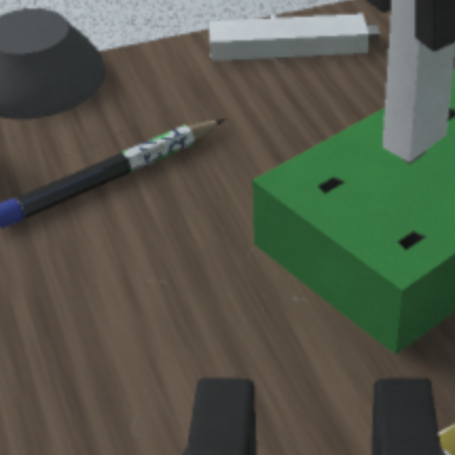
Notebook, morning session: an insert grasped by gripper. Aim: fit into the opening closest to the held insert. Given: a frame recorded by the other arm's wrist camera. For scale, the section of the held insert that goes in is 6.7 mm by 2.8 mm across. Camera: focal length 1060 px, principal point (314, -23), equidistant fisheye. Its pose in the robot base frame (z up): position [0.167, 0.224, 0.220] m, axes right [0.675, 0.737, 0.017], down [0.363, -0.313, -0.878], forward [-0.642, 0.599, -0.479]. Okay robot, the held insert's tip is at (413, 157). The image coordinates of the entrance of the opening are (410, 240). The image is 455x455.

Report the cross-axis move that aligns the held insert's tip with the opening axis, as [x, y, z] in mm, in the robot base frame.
[0.0, 2.1, 0.0]
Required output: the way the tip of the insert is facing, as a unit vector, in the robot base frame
[0.00, 0.00, -1.00]
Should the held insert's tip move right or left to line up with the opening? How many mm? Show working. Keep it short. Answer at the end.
Tip at (413, 157), opening at (410, 240)
Gap along the axis ≈ 29.6 mm
Pushed straight in, it lands at (405, 243)
Its miss has a component of 5.2 px left
Scale that way ≈ 3.73 px/mm
Offset = 5.2 / 3.73 = 1.4 mm
So: right, 1.4 mm
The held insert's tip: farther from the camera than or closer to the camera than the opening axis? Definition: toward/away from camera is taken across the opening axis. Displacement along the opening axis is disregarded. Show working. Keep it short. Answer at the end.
Tip at (413, 157), opening at (410, 240)
Gap along the axis ≈ 29.6 mm
Pushed straight in, it lands at (405, 243)
Its miss has a component of 4.0 px closer to the camera
Scale that way ≈ 2.5 px/mm
Offset = 4.0 / 2.5 = 1.6 mm
So: closer
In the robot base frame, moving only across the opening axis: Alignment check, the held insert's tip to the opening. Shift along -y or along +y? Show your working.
Move right ≈ 1.4 mm, along [0.77, 0.64, 0.00]
Move farther from the camera ≈ 1.6 mm, along [-0.64, 0.77, 0.00]
y: 1.4 × 0.64 + 1.6 × 0.77 = 2.1 mm
So: +y
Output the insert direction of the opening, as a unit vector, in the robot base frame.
[0.00, 0.00, -1.00]
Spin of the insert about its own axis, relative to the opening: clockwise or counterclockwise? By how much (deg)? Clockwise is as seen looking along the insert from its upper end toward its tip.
Can't tell exactly from this view: somewhere between 8 deg clockwise and 22 deg counterclockwise. I'd look again from closer, or from another side.
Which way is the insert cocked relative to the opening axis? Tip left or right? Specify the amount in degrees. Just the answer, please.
0 deg
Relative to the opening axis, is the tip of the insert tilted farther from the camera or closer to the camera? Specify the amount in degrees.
0 deg
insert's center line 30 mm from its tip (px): (421, 57)
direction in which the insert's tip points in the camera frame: [-0.02, 0.88, 0.48]
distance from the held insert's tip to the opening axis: 2.1 mm
